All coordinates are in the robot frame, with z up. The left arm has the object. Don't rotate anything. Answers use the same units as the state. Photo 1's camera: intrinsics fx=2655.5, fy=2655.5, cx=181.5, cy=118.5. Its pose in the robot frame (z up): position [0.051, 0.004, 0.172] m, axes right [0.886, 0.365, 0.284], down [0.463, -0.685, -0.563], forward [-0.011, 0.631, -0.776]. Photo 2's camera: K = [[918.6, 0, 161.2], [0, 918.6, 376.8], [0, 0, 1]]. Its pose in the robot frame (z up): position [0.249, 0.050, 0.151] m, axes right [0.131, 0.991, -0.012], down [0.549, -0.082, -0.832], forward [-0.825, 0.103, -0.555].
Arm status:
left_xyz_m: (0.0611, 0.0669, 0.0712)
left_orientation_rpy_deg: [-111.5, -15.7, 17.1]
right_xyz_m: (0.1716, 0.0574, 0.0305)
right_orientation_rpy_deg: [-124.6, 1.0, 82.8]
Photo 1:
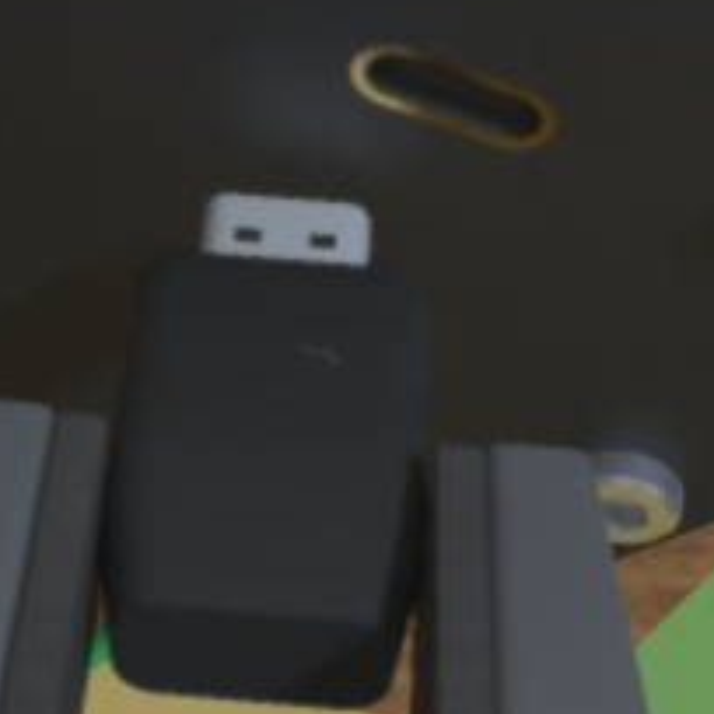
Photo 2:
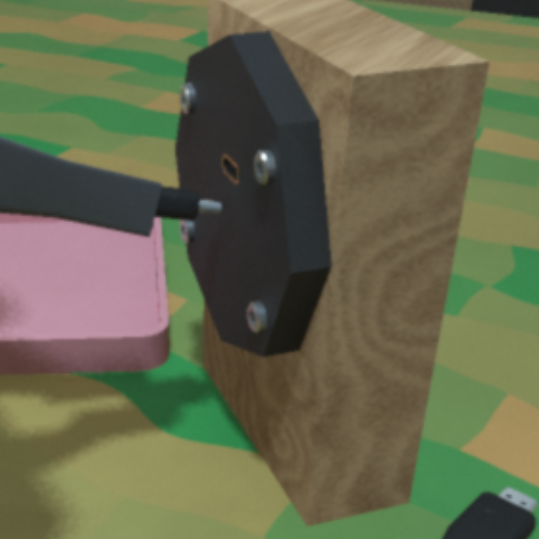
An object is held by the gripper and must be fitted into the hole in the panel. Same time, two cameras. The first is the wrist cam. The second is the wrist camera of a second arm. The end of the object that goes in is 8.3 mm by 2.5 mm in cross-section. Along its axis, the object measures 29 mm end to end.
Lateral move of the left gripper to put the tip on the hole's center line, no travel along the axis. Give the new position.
(0.0656, 0.0677, 0.0817)
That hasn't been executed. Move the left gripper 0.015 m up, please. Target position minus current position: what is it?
(0.0000, 0.0000, 0.0150)
